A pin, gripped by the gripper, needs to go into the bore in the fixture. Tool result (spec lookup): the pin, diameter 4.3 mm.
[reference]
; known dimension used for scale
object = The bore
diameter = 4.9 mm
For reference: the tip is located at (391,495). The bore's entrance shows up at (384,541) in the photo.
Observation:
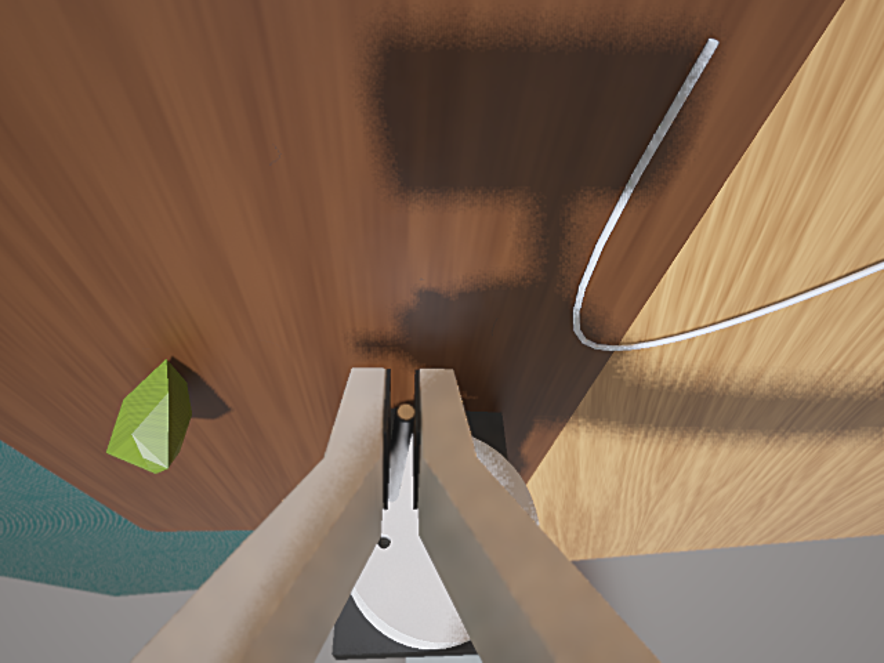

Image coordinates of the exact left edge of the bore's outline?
(377,541)
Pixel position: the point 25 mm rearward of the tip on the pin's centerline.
(397,461)
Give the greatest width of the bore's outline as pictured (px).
15
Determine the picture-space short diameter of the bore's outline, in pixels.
14
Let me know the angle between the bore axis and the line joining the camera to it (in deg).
13.3
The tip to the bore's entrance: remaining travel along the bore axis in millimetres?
Can't tell exactly when looking along the axis: roughly 35 to 54 mm. A look from the side would settle it.
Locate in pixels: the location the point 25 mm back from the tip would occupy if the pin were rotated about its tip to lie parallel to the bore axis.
(397,461)
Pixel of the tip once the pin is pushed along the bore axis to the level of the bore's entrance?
(384,534)
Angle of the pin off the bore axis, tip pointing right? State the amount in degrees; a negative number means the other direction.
0.0
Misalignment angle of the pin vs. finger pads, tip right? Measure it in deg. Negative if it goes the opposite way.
-4.0
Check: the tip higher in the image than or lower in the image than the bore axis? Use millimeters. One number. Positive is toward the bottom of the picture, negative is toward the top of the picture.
-2.5
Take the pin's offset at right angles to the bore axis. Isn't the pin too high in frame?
Yes
